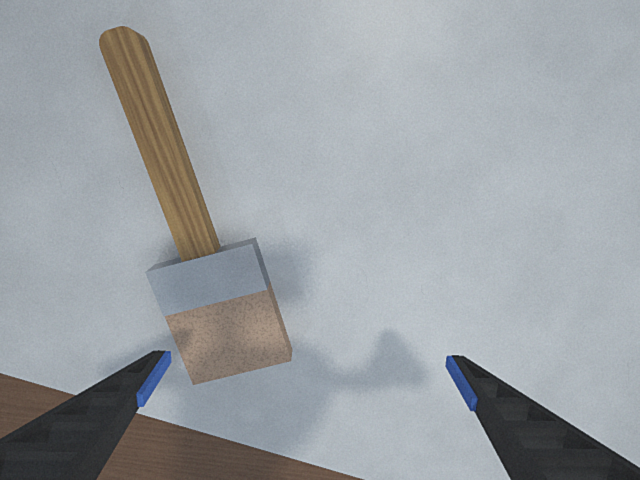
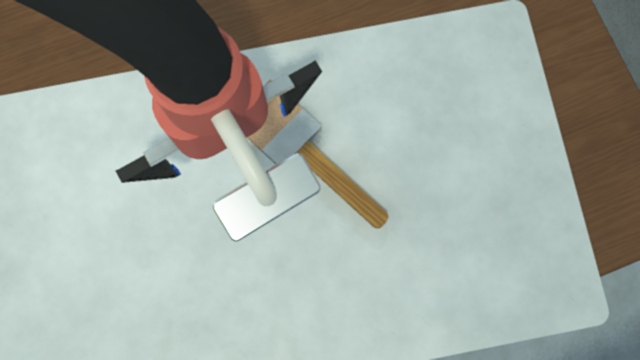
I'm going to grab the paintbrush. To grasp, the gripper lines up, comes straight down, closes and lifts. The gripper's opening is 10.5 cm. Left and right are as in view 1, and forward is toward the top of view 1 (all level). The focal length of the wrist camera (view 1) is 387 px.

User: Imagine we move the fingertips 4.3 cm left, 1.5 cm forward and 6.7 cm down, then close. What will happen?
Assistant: It's held firmly, and lifts cleanly.

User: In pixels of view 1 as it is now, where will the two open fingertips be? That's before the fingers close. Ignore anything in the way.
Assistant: (132, 263) and (327, 267)
